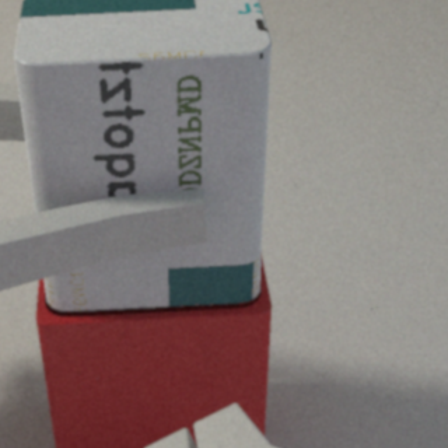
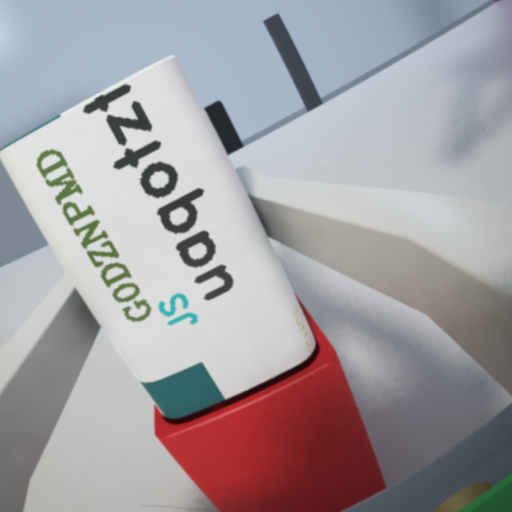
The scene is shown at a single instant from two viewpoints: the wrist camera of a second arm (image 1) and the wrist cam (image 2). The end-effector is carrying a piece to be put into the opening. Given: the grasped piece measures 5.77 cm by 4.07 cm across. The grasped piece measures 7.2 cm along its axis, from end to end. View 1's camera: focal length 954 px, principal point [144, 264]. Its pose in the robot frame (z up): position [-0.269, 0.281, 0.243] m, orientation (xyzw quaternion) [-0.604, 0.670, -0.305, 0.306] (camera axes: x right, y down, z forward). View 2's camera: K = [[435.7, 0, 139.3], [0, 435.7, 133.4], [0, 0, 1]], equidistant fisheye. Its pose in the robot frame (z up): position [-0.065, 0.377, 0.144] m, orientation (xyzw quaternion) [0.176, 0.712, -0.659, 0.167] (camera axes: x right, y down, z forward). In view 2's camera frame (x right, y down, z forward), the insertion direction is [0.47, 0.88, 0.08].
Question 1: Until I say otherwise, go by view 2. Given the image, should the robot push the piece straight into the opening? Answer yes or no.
Yes. It's lined up and straight, so push it straight in.
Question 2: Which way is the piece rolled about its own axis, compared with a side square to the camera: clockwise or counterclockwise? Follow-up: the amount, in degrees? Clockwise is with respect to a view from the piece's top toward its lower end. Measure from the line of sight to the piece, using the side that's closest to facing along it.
6 deg clockwise
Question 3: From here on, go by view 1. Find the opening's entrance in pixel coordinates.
[151, 263]
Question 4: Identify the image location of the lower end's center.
[151, 260]
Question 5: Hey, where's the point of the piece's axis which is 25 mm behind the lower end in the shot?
[148, 186]
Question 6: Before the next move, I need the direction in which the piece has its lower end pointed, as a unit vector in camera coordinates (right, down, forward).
[0.04, 0.78, 0.63]
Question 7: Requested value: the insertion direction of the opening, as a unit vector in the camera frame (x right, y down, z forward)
[0.04, 0.78, 0.63]
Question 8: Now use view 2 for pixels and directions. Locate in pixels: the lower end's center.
[223, 331]
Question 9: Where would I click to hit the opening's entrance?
[225, 334]
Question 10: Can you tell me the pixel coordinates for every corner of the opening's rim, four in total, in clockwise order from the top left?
[157, 316], [265, 262], [328, 356], [162, 432]
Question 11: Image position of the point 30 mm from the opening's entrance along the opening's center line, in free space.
[178, 250]
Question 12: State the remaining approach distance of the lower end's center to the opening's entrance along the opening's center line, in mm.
1 mm
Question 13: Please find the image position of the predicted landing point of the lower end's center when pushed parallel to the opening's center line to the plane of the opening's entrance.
[225, 334]
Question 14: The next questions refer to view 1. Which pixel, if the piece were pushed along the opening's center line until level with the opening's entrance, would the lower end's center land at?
[151, 263]
